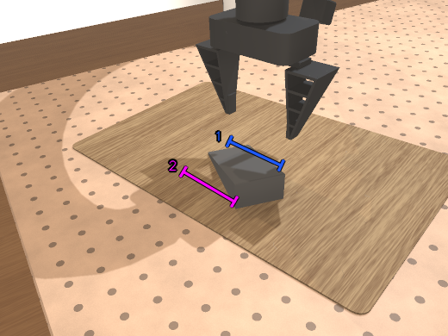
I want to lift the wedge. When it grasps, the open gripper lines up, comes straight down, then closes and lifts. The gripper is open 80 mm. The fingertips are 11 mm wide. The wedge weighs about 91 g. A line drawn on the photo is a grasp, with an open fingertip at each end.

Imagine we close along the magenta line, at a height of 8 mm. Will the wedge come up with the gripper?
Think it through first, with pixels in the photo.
Open fingertips: (183, 171) and (234, 201)
Way in: a finger hits the wedge at (234, 184).
Answer: No
